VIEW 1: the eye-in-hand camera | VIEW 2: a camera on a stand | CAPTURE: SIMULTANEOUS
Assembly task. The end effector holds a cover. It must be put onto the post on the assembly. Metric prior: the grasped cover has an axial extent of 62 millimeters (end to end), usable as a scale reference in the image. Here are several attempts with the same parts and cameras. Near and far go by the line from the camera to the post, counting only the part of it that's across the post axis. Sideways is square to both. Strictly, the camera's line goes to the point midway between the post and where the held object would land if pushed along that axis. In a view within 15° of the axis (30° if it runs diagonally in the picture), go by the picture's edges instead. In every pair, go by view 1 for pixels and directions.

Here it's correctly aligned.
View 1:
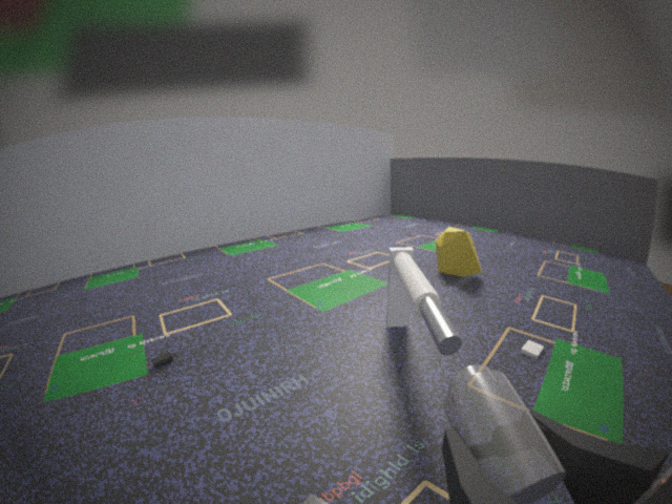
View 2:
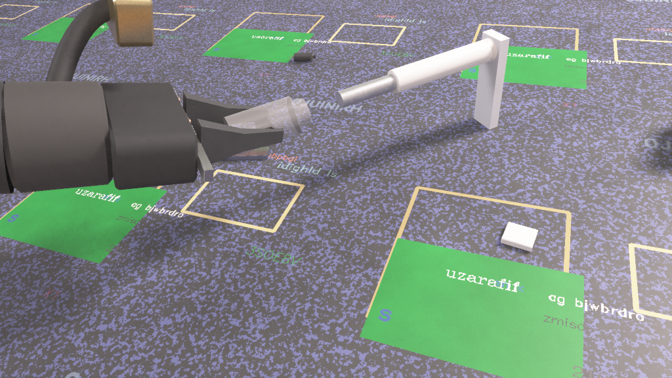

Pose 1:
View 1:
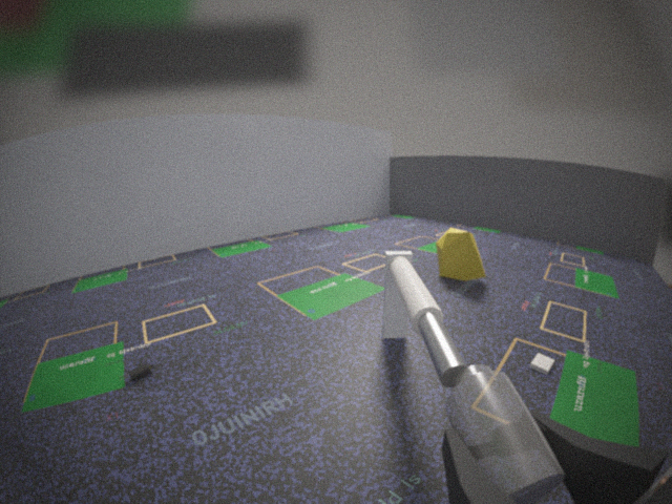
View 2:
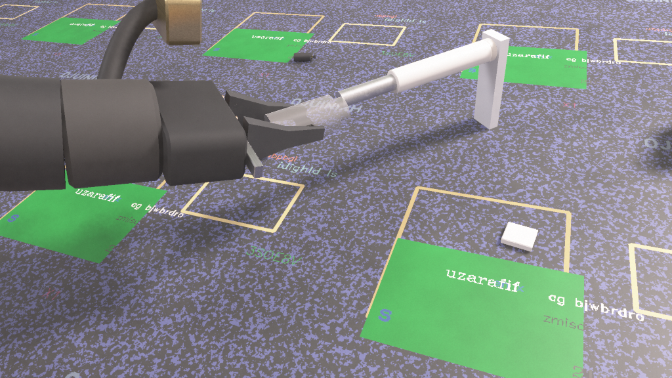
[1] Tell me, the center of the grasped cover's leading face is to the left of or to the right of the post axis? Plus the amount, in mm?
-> 5.5 mm right
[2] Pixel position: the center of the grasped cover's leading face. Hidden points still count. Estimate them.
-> [471, 381]
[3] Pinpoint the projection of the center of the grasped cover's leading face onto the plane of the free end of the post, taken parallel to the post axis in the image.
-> [470, 381]
